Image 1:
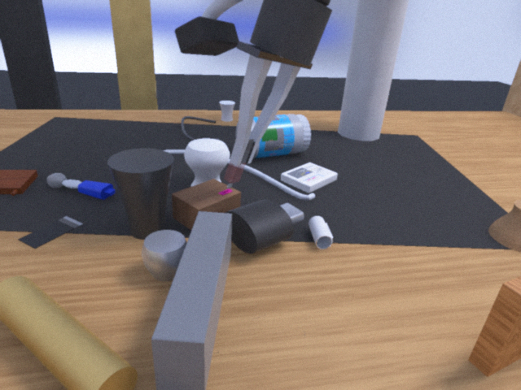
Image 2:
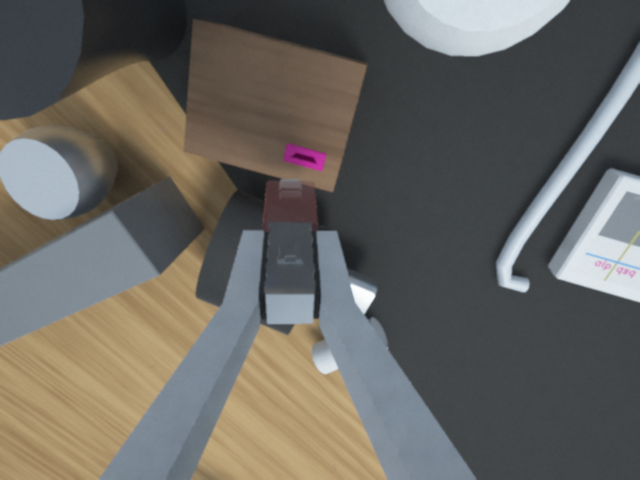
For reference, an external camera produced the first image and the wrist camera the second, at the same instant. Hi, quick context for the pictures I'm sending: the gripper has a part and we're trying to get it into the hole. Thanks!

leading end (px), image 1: (228, 187)
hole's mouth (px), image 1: (225, 191)
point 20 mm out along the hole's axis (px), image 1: (226, 174)
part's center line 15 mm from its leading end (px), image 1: (233, 175)
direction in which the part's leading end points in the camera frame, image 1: [-0.34, 0.85, 0.40]
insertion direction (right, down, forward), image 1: [-0.06, 0.88, 0.46]
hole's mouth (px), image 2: (304, 157)
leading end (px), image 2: (290, 180)
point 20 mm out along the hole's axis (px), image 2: (294, 173)
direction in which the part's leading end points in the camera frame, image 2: [-0.06, -0.63, 0.77]
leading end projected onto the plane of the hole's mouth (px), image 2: (294, 173)
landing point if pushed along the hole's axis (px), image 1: (228, 194)
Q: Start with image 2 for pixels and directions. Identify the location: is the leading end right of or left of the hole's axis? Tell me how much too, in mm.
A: 3.7 mm left
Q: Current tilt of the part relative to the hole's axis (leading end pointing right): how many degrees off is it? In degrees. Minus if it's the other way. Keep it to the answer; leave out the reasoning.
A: -10
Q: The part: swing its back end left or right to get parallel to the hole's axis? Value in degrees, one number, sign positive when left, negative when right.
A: 10
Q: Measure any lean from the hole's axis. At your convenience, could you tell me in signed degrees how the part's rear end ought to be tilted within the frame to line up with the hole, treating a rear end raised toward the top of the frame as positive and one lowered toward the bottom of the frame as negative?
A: +13°
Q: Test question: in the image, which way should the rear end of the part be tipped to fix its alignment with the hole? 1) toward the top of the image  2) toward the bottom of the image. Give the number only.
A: 1
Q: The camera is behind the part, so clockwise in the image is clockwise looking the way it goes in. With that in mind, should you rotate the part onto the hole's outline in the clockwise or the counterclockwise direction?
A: Rotate it in the clockwise direction.
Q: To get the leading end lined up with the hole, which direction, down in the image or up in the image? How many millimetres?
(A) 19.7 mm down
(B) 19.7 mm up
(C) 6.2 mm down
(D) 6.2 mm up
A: D
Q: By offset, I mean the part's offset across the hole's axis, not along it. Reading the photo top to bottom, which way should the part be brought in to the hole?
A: Toward the top
